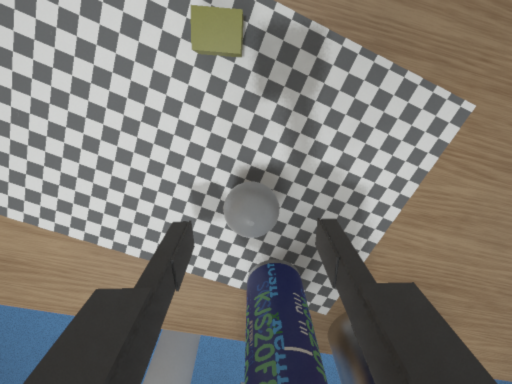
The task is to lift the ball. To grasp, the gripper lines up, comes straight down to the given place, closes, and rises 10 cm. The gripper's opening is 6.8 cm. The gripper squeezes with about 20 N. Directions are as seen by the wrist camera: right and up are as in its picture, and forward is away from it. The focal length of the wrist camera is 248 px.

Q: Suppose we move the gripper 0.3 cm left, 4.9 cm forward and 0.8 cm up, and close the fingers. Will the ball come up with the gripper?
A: Yes.

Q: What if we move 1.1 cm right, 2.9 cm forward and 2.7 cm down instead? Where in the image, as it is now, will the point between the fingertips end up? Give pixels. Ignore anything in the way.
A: [271, 266]

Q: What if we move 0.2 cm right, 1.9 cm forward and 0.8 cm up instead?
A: [257, 214]

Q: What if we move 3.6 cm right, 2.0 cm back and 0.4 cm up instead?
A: [329, 231]

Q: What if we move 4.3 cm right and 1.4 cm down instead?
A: [332, 257]

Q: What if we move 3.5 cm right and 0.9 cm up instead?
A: [318, 215]

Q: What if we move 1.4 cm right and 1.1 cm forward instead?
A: [277, 229]

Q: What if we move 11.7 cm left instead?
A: [42, 232]
